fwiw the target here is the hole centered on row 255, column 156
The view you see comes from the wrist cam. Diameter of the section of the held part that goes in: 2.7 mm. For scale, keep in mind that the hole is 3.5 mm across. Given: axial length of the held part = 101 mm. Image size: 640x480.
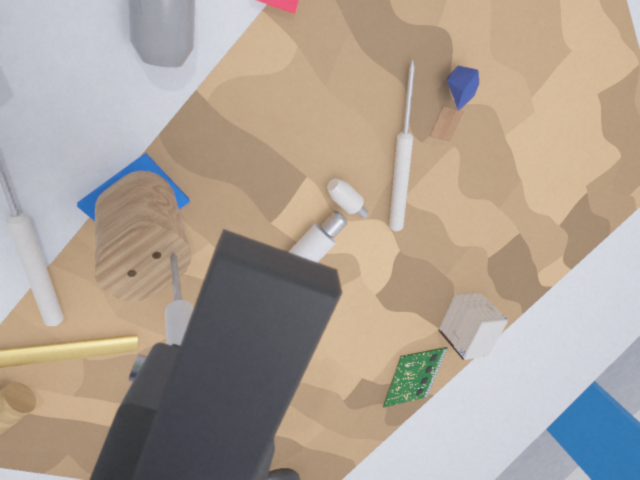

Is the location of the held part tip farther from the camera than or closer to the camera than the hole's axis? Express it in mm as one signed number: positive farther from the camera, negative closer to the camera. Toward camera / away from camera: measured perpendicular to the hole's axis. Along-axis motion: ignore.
-0.6
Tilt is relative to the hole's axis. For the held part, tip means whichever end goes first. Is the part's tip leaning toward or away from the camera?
It's leaning away from the camera.
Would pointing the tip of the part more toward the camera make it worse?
No
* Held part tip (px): (173, 252)
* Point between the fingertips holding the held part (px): (193, 394)
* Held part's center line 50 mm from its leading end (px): (181, 331)
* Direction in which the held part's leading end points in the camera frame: [-0.32, -0.43, 0.84]
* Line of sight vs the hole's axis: 34°
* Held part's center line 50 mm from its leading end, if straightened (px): (194, 344)
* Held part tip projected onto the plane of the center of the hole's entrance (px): (172, 250)
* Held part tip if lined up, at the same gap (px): (157, 257)
